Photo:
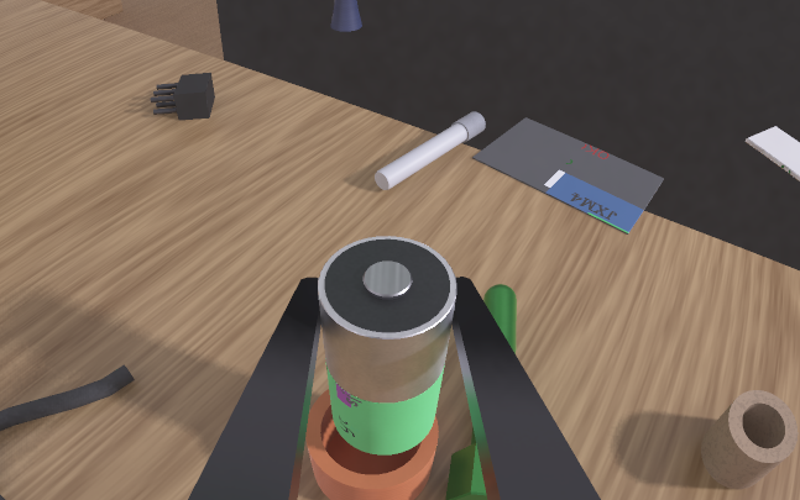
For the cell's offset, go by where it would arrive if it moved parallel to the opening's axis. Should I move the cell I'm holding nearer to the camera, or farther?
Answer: I should move it nearer.
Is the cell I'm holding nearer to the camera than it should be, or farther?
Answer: It's farther than it should be.
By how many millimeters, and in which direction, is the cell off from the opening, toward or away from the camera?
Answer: 2.3 mm away from the camera
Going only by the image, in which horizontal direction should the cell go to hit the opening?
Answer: Leftward
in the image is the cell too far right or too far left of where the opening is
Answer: too far right
